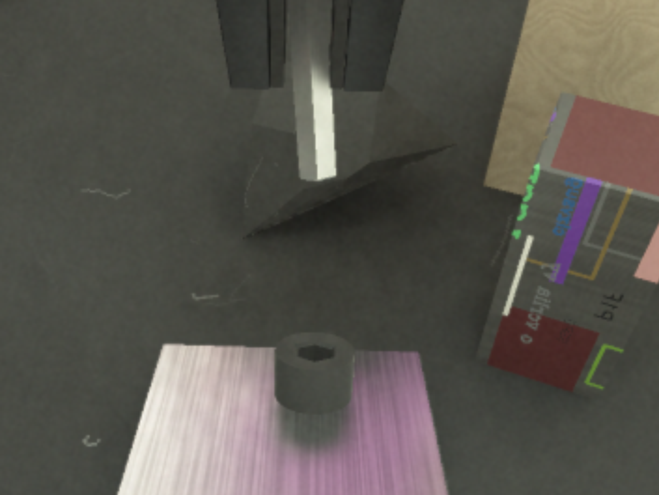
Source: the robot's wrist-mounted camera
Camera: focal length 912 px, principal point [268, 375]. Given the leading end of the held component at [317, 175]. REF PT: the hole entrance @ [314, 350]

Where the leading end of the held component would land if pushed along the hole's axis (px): [311, 346]
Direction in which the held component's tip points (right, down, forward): [0.09, 0.86, 0.50]
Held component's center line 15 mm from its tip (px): [312, 88]
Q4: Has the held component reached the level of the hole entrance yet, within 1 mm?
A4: No
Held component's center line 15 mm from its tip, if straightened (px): [321, 88]
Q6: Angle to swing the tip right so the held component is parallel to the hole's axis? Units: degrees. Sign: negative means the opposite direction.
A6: -6
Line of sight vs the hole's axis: 62°
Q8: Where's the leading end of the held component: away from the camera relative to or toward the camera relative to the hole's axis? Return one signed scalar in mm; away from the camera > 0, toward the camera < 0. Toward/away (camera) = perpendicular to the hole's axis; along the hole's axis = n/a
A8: +1.6
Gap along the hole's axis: 34.2 mm
